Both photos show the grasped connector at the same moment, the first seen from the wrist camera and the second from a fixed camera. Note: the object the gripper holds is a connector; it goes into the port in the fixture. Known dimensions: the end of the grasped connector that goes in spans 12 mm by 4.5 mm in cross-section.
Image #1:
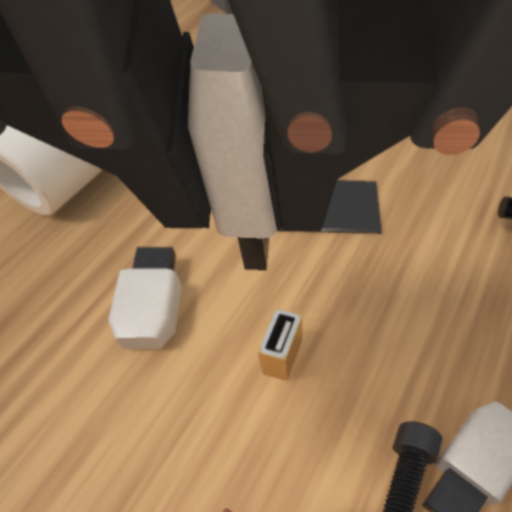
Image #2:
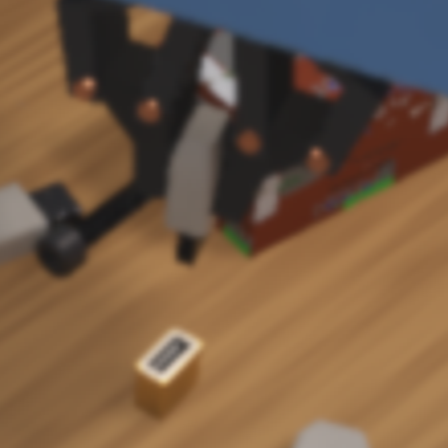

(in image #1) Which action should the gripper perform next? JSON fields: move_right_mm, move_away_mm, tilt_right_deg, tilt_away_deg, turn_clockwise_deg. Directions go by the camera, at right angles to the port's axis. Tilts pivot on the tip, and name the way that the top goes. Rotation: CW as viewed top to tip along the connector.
{"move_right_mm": 2.8, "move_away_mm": 1.0, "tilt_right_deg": 0, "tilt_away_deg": 2, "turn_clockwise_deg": 16}
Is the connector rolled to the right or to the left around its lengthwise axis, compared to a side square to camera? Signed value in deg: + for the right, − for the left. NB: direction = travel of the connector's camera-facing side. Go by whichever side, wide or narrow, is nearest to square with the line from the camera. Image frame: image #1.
-11
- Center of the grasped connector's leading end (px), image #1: (257, 247)
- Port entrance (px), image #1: (280, 332)
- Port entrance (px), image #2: (169, 355)
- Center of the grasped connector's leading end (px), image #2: (192, 248)
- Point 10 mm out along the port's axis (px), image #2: (172, 326)
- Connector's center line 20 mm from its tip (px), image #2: (199, 182)
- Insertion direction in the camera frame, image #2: [-0.03, 0.70, 0.71]
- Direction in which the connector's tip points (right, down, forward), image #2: [-0.05, 0.72, 0.69]
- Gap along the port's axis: 36 mm
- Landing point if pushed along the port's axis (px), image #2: (181, 354)
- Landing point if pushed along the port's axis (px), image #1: (271, 337)
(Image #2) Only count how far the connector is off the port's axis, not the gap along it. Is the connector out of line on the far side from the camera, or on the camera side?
On the far side from the camera, 1 mm.
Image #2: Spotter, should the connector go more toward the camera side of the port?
Yes
